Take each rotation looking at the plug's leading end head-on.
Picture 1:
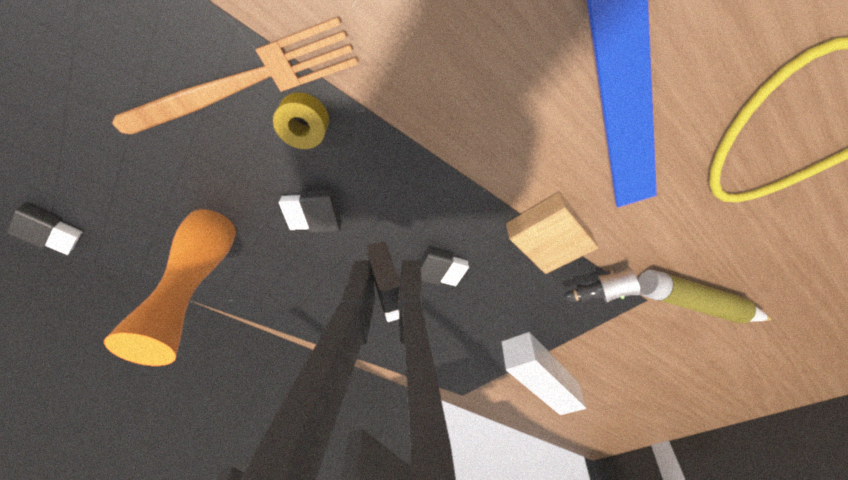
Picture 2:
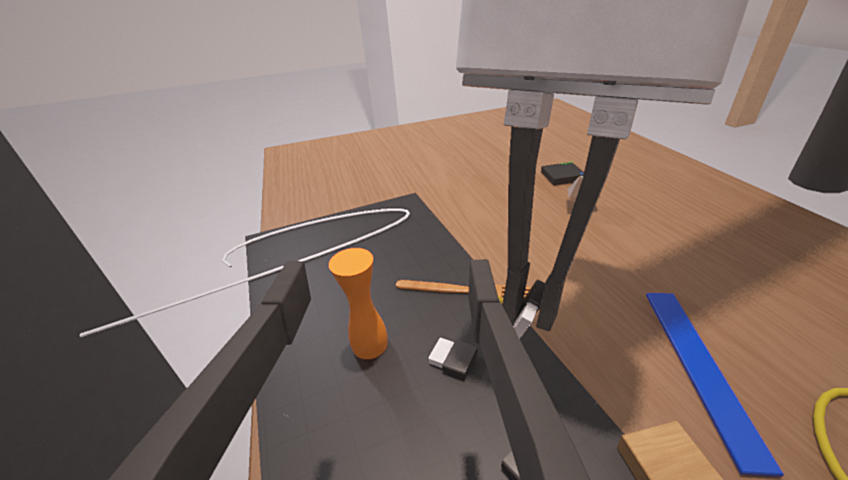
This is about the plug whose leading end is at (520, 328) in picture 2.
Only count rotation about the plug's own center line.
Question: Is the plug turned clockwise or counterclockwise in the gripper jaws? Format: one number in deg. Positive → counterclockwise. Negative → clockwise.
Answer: -18
